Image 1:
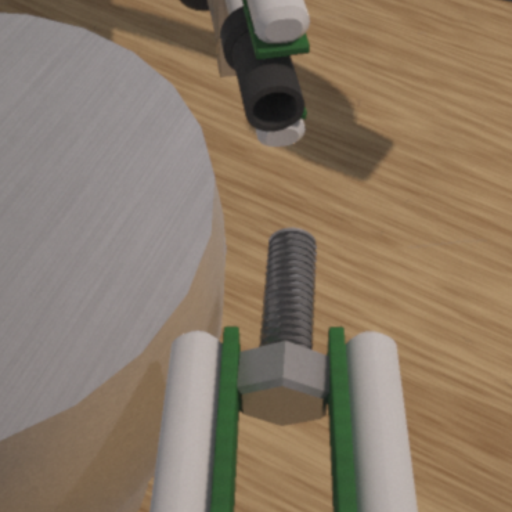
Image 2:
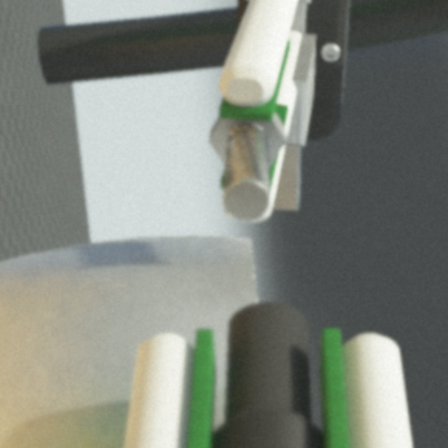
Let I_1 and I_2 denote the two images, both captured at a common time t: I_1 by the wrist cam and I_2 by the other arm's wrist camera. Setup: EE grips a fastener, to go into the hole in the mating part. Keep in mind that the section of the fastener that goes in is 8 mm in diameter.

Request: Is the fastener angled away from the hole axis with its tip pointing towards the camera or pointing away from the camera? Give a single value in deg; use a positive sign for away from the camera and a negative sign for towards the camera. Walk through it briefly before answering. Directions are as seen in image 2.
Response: Tip at [246, 201]
20 mm back along its center line: [247, 147]
If it were straight, that would be at [248, 125]
The difference has a component of 20.6 px away from the camera
At about 4.31 px/mm, that's 20.6 / 4.31 = 4.8 mm
Its back end leans asin(4.8 / 20) = 14° that way, so its tip points towards the camera
=> -14

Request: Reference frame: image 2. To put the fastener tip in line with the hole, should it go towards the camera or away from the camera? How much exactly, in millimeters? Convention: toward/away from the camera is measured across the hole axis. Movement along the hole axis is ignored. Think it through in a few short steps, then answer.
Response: Image 2: tip at [246, 201], hole at [267, 327]
Image 1: tip at [292, 241], hole at [275, 109]
Let g be the gap along the axis, d the offset away from image 2's camera, and s the offset to the right in image 2
s ≈ -3.4 mm
In image 2 it looks 20.2 mm out along the axis: 0.78 g - 0.62 d - 0.01 s = 20.2
In image 1 it looks -2.7 mm across the axis (right is positive): -0.98 d + 0.17 s = -2.7
Solving: g = 27.6 mm, d = 2.2 mm
=> towards, 2.2 mm
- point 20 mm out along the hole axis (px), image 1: [296, 191]
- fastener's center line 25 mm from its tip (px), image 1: [283, 382]
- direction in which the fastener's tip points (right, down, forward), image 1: [0.06, -0.77, 0.63]
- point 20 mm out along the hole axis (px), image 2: [267, 225]
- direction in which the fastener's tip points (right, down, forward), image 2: [0.01, 0.48, -0.88]
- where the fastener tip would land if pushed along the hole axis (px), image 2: [243, 336]
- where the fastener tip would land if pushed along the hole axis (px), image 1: [264, 124]
